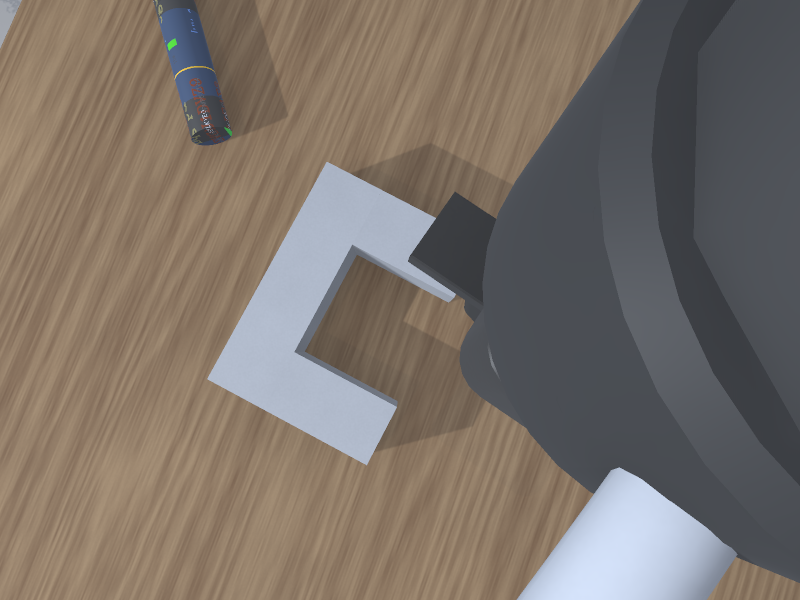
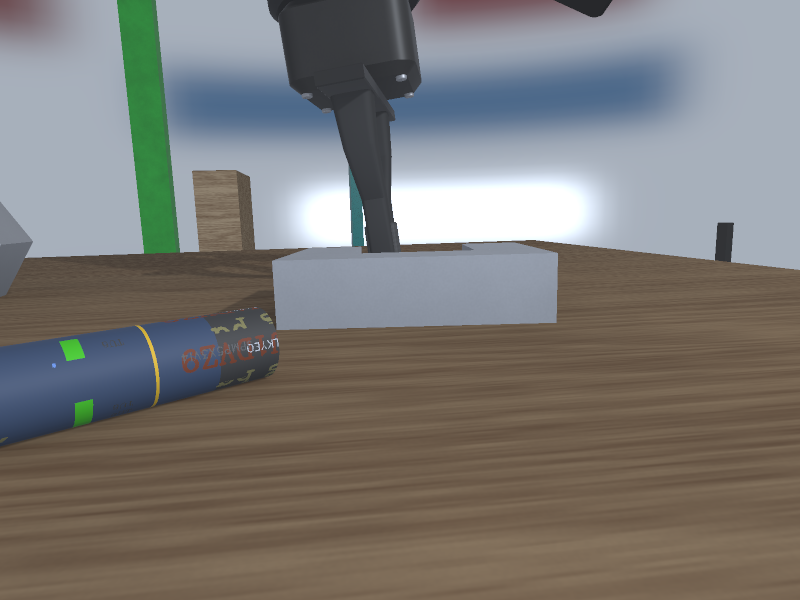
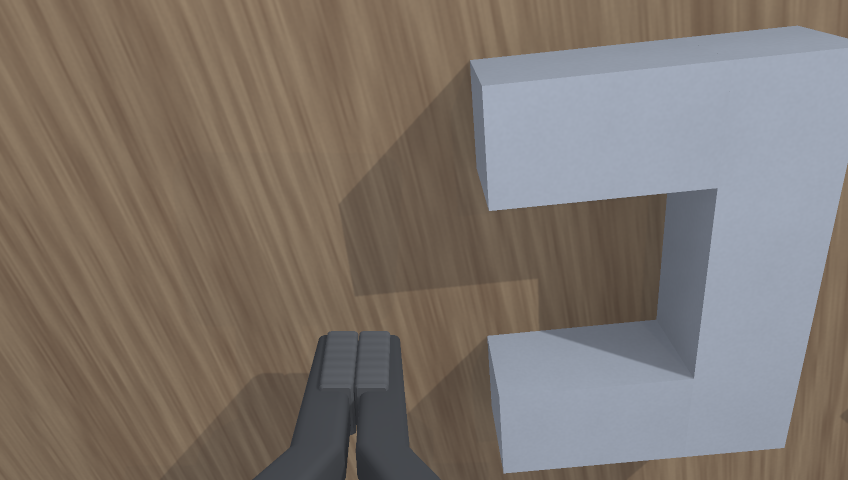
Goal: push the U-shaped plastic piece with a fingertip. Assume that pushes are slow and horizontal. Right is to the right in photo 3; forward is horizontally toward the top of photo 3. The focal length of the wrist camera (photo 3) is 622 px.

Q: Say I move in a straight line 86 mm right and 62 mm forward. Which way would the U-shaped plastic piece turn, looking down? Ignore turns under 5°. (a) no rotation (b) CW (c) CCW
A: b

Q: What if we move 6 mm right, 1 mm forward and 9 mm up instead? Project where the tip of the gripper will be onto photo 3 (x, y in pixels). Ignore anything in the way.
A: [386, 378]
